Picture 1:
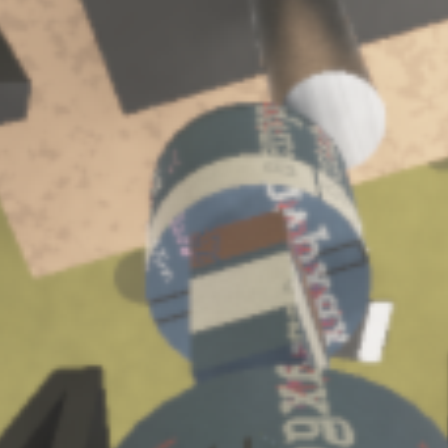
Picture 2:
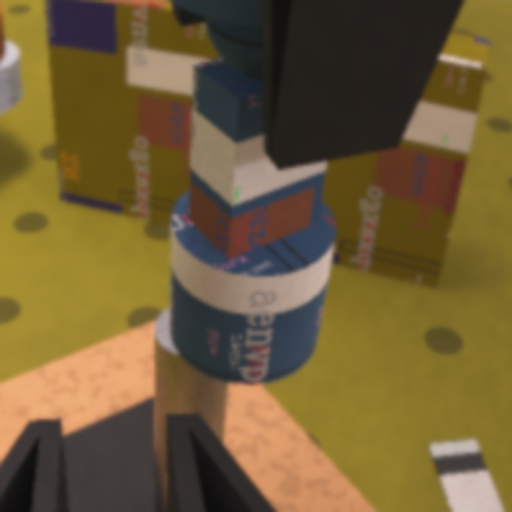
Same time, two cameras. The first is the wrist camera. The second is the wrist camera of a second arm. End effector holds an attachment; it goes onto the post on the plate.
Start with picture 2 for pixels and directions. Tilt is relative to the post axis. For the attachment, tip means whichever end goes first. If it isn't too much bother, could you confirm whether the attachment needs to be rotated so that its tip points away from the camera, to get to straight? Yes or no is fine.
No
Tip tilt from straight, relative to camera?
2° away from the camera.
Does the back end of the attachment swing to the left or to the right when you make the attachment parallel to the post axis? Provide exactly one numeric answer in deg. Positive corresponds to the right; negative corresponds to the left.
0
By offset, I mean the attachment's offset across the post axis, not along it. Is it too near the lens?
Yes
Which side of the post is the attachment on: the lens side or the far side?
the lens side
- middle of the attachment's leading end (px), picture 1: (250, 192)
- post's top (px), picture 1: (331, 123)
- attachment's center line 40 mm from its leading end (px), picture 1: (270, 411)
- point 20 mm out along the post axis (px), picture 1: (356, 205)
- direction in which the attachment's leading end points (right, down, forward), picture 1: [-0.08, -0.46, 0.88]
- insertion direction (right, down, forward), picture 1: [-0.11, -0.46, 0.88]
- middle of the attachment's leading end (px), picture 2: (243, 330)
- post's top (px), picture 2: (193, 328)
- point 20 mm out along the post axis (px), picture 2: (196, 224)
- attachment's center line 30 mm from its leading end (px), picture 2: (259, 155)
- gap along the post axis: 7.3 mm
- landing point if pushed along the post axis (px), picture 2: (240, 366)
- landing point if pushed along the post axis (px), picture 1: (245, 163)
